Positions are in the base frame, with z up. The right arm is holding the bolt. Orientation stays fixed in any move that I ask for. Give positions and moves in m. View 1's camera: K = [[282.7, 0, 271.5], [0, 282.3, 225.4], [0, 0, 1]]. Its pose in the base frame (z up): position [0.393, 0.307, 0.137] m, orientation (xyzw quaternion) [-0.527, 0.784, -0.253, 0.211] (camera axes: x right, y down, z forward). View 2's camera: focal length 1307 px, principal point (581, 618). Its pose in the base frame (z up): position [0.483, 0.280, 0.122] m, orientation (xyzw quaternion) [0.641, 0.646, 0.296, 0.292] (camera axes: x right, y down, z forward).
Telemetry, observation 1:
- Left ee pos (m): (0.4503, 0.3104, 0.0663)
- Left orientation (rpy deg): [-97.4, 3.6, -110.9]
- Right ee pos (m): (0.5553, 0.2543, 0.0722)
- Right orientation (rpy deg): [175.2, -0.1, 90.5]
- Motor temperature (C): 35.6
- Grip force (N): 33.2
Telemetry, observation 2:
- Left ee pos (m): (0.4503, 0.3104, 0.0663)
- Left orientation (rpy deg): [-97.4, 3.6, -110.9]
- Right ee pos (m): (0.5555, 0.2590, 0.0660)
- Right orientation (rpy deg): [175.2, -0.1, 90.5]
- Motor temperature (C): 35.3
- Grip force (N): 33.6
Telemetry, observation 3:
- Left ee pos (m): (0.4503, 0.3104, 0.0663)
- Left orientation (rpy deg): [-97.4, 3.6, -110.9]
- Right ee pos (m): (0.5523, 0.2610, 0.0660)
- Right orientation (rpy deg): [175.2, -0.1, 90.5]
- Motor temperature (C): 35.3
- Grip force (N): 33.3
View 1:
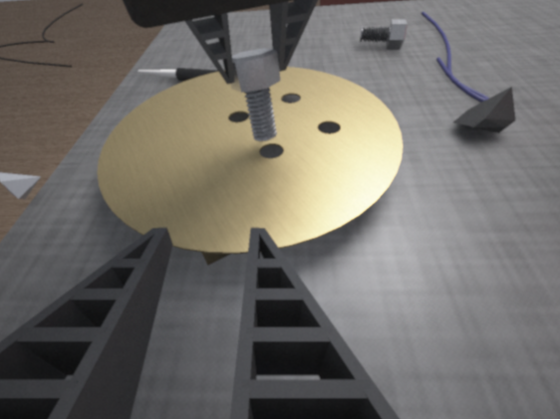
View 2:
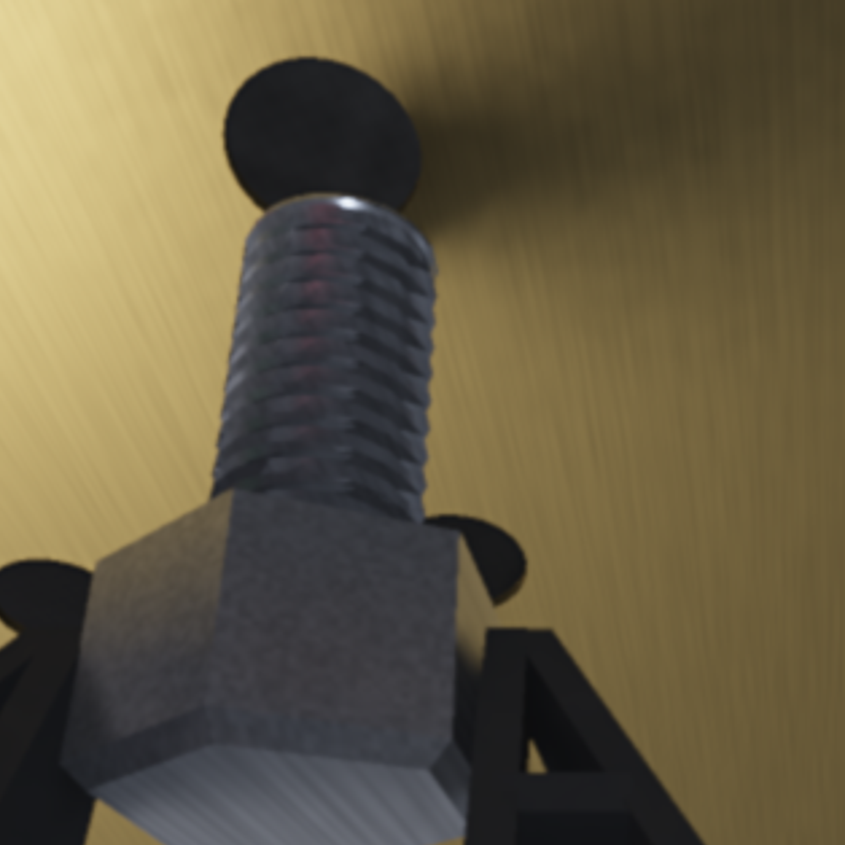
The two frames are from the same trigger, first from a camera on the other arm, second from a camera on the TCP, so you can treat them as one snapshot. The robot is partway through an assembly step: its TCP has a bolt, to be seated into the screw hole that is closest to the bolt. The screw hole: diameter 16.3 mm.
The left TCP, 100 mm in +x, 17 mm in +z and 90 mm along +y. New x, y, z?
(0.5503, 0.4004, 0.0833)
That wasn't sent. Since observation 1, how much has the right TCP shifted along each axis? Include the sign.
(-0.0030, 0.0067, -0.0062)
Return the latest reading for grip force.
33.3 N
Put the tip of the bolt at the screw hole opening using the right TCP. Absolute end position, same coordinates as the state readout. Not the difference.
(0.5475, 0.2590, 0.0578)
